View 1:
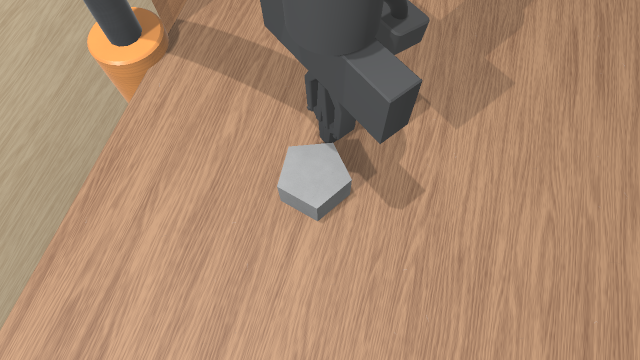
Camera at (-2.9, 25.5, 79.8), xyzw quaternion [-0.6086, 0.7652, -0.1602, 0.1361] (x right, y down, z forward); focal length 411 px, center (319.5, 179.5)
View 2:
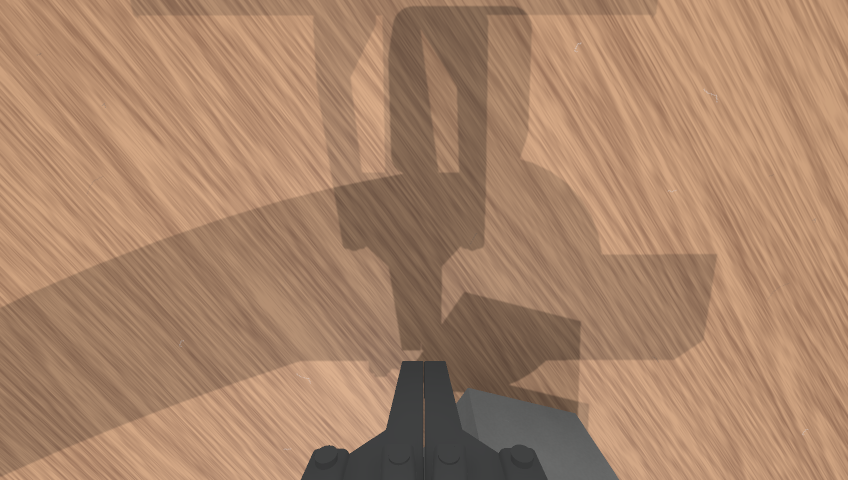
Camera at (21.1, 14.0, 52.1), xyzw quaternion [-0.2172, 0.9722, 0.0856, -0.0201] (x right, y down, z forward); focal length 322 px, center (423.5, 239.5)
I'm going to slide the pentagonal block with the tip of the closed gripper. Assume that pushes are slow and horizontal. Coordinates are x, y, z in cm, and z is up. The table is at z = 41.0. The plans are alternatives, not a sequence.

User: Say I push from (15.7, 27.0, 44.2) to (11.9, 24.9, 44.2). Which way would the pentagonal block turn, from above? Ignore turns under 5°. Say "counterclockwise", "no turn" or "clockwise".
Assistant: counterclockwise

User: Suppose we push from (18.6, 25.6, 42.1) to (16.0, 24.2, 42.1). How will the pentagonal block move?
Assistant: It slides along with almost no turn.

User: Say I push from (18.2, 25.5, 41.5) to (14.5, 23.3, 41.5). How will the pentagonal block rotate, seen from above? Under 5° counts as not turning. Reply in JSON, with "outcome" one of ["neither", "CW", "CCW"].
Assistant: {"outcome": "neither"}

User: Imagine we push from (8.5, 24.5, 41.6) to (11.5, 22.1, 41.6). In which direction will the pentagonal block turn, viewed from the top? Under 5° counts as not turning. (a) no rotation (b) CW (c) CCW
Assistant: c

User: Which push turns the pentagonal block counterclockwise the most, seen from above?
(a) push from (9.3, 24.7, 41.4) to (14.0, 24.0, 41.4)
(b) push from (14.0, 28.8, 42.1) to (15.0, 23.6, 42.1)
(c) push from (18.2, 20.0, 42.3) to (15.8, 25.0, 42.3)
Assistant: (c)

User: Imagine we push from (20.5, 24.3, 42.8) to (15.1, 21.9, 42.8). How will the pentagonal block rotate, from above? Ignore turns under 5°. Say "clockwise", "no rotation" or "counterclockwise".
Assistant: clockwise

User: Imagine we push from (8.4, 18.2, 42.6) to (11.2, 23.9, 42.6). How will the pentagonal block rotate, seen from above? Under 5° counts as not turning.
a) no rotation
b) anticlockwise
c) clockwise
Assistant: c

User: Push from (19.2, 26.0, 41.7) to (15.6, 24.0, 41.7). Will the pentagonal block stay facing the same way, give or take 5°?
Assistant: Yes

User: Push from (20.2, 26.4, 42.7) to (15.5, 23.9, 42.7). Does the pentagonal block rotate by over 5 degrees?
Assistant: No.
